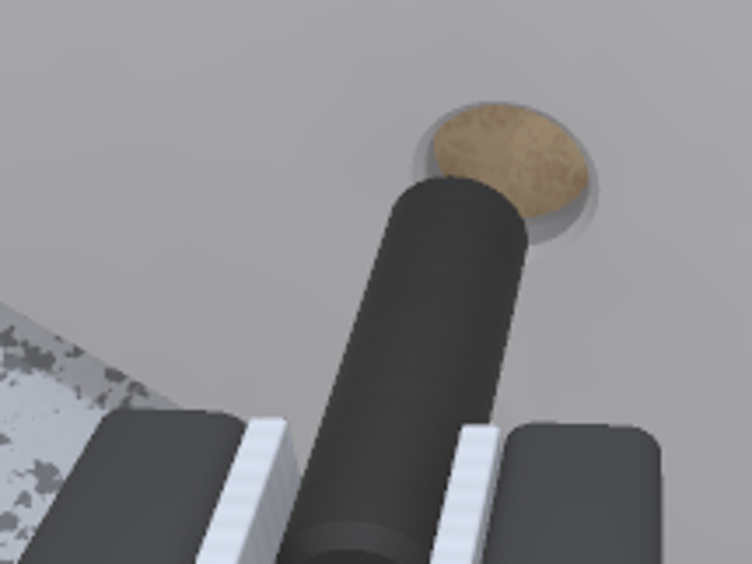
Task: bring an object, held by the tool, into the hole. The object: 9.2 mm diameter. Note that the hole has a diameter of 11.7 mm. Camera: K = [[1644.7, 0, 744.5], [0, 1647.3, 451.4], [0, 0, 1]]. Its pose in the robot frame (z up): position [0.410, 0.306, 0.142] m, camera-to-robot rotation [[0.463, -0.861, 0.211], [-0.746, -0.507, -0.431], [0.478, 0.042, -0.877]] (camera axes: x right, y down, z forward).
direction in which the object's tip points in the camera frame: [0.03, -0.67, 0.74]
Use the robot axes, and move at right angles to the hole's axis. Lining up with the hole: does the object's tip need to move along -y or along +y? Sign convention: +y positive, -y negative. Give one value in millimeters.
-2.2
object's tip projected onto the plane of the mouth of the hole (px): x=476, y=170
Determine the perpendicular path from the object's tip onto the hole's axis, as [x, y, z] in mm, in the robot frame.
[0.3, -2.2, 0.3]
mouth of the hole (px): x=505, y=184
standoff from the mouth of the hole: 6.9 mm
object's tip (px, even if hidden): x=460, y=226
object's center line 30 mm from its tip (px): x=372, y=548
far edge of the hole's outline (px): x=488, y=249
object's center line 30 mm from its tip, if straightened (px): x=372, y=548
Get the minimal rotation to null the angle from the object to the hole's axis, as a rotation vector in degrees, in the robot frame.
[0, 0, 0]
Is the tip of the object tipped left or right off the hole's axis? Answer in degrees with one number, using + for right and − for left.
0.0
